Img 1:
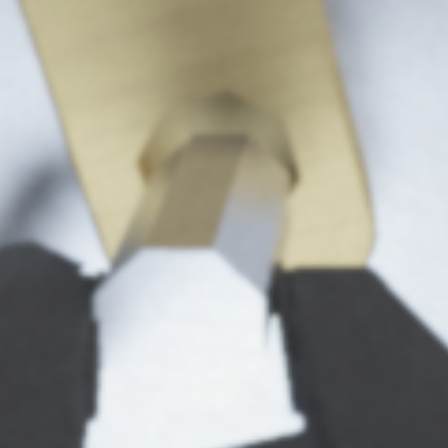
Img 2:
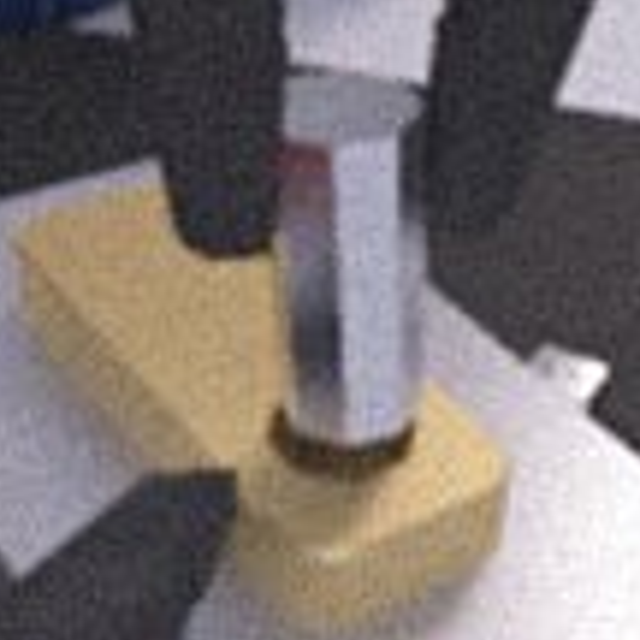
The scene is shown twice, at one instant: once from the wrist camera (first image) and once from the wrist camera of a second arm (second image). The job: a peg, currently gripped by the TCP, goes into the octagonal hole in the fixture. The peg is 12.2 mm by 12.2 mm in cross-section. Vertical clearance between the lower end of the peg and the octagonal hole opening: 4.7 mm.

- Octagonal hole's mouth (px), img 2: (341, 430)
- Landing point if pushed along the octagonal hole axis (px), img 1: (222, 183)
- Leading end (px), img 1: (220, 201)
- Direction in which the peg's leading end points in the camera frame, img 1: [0.18, -0.40, 0.90]
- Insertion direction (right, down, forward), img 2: [-0.08, 0.72, 0.69]
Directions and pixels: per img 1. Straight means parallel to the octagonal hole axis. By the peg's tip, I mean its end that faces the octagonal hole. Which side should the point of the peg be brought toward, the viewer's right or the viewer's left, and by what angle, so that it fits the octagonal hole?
The viewer's left, 4°
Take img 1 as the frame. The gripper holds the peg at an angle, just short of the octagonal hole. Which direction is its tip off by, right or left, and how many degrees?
Right, 4 degrees
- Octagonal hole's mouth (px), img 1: (218, 170)
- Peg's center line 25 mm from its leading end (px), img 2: (341, 155)
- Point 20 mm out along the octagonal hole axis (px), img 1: (209, 253)
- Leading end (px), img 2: (351, 399)
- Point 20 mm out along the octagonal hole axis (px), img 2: (350, 251)
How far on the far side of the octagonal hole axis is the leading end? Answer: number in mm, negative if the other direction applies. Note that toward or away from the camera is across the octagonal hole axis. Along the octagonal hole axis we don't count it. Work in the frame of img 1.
1
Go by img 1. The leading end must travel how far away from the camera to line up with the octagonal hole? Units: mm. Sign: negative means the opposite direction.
-1
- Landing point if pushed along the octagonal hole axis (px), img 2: (349, 438)
